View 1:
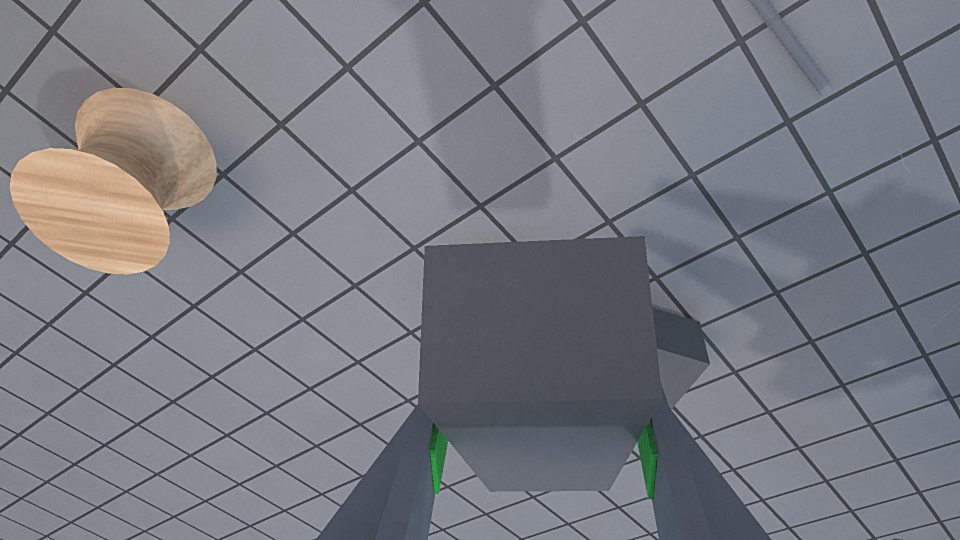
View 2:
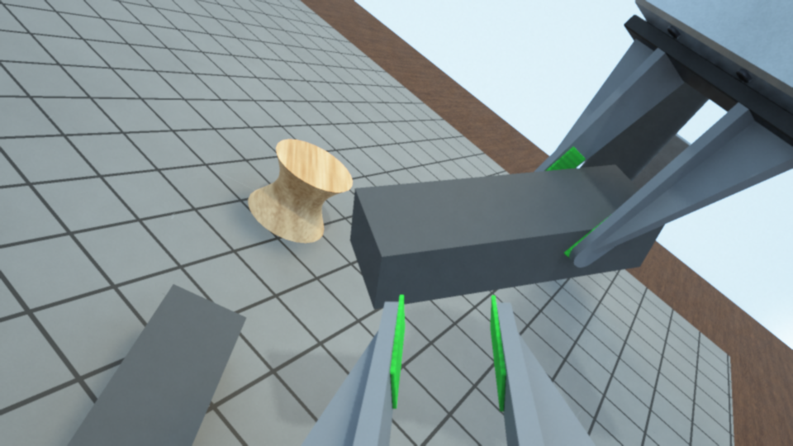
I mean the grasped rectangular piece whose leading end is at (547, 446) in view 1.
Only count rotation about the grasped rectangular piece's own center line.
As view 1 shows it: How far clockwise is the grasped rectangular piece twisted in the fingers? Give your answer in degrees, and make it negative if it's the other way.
-2
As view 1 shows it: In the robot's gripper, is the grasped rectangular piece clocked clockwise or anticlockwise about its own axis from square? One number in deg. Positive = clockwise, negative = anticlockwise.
-2
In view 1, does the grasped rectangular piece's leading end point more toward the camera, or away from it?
away
